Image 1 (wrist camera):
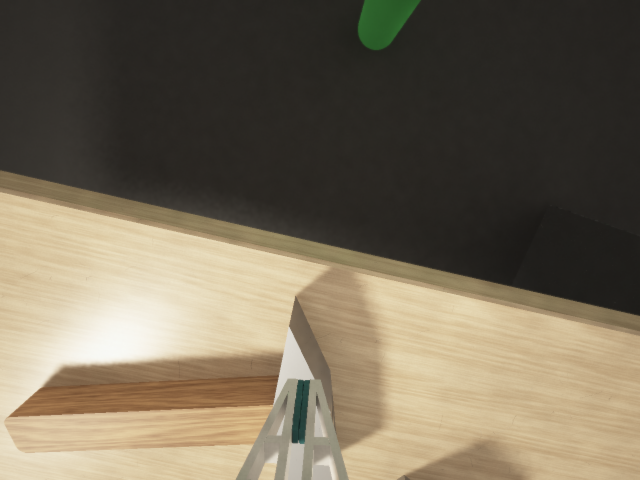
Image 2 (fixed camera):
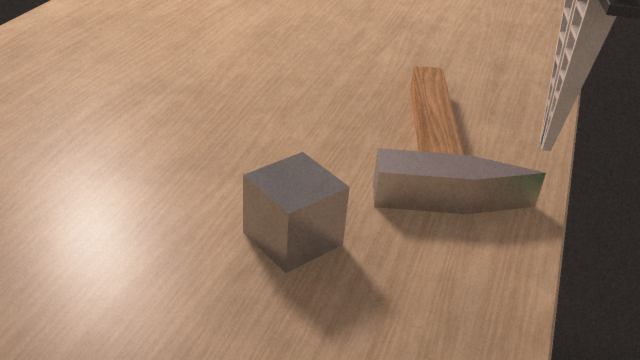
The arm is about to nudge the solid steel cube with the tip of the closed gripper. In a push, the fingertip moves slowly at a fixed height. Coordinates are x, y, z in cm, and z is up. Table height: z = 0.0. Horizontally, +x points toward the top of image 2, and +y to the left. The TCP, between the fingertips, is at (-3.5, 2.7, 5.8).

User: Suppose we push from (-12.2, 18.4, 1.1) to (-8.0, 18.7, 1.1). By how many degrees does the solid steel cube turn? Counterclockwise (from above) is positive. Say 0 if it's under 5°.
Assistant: 28
